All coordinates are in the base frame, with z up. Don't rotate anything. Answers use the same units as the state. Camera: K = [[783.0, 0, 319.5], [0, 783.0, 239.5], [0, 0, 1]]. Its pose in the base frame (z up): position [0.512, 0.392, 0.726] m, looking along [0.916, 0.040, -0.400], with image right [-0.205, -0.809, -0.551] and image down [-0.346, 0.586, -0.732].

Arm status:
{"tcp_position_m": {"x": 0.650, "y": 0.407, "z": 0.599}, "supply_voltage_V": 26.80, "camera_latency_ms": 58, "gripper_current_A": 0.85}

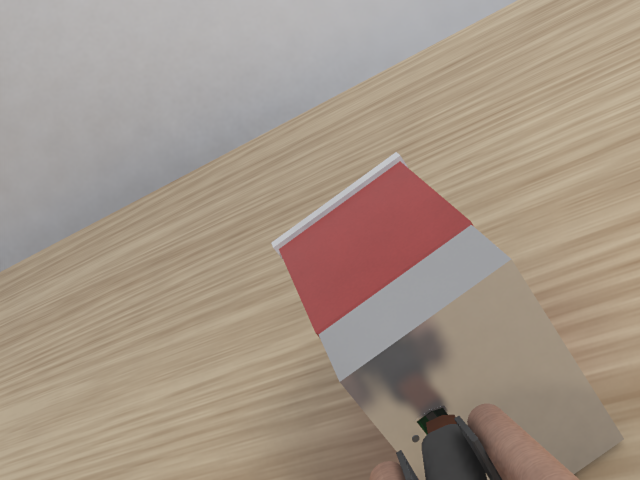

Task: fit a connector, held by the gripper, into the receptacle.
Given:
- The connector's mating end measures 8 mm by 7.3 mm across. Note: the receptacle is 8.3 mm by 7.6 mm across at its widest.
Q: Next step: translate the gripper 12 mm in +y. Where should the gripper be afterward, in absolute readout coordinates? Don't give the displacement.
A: {"x": 0.650, "y": 0.419, "z": 0.599}
